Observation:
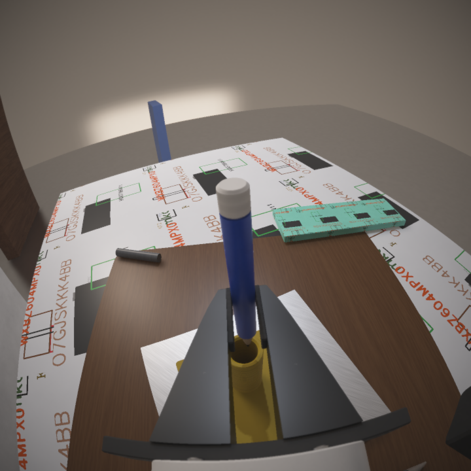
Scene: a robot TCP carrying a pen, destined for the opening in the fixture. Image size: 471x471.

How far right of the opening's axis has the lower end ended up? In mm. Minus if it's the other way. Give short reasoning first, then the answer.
Lower end at (248, 345), opening at (243, 350)
Gap along the axis ≈ 1.5 mm
Pushed straight in, it lands at (248, 347)
Its miss has a component of 4.6 px right
Scale that way ≈ 1.68 px/mm
Offset = 4.6 / 1.68 = 2.7 mm
Final answer: 2.7
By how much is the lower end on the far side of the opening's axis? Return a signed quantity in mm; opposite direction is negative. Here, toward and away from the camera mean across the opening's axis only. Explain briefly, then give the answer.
Lower end at (248, 345), opening at (243, 350)
Gap along the axis ≈ 1.5 mm
Pushed straight in, it lands at (248, 347)
Its miss has a component of 2.7 px away from the camera
Scale that way ≈ 1.45 px/mm
Offset = 2.7 / 1.45 = 1.9 mm
Final answer: 1.9
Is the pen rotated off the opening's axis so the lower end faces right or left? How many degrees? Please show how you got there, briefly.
Lower end at (248, 345)
50 mm back along its center line: (243, 295)
If it were straight, that would be at (245, 294)
The difference has a component of 2.2 px left
At about 2.24 px/mm, that's 2.2 / 2.24 = 1.0 mm
Its tail end leans asin(1.0 / 50) = 1° that way, so its lower end points right
Final answer: Right, 1°
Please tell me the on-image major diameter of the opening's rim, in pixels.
29 px
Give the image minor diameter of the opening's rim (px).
25 px
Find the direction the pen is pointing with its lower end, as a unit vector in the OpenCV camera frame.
[0.08, 0.78, 0.62]
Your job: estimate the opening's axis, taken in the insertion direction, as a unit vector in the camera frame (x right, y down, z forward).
[0.06, 0.79, 0.62]
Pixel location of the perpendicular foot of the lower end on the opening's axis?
(243, 348)
